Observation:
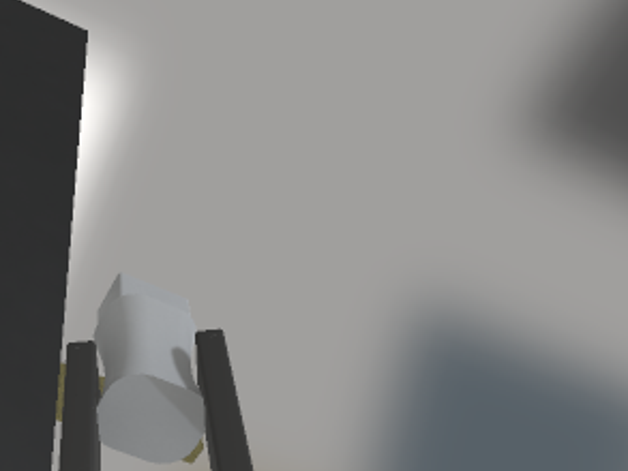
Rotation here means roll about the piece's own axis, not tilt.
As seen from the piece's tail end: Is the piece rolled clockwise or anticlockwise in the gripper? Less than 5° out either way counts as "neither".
clockwise
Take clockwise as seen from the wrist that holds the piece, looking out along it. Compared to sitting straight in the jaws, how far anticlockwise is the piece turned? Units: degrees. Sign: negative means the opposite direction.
-30.4
